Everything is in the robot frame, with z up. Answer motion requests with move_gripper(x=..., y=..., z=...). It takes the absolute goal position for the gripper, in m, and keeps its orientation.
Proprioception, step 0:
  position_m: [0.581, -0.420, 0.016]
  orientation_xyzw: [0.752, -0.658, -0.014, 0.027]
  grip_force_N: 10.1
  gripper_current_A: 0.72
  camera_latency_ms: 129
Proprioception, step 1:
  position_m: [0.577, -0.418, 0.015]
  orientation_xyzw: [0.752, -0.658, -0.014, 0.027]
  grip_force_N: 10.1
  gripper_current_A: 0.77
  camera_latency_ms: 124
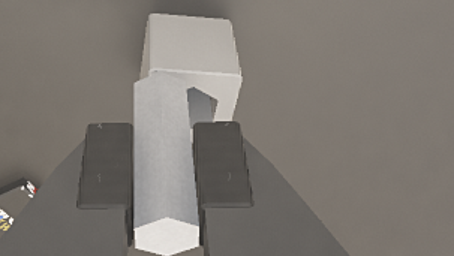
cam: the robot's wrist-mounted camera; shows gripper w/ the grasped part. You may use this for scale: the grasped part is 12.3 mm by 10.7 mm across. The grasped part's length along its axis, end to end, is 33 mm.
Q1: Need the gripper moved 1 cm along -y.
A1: move_gripper(x=0.577, y=-0.428, z=0.015)
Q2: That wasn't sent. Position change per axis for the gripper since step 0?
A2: [-0.004, 0.002, -0.001]
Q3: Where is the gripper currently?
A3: [0.577, -0.418, 0.015]
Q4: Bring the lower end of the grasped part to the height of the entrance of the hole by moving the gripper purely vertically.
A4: move_gripper(x=0.577, y=-0.418, z=0.012)
